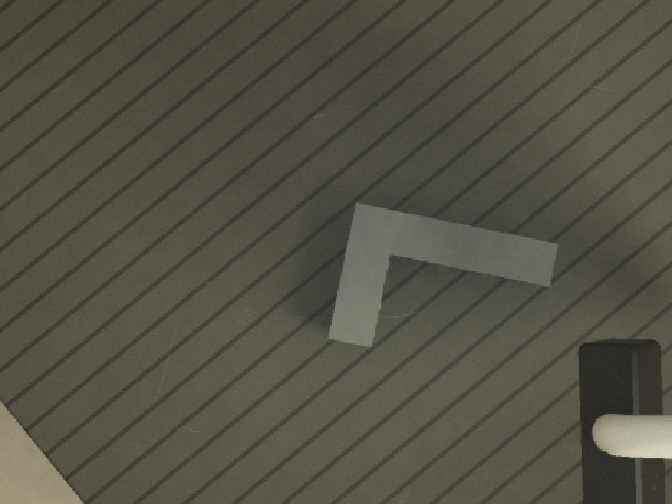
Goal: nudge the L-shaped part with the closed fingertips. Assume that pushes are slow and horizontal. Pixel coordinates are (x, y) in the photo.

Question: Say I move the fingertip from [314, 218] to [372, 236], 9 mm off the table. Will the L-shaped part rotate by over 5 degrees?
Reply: No.
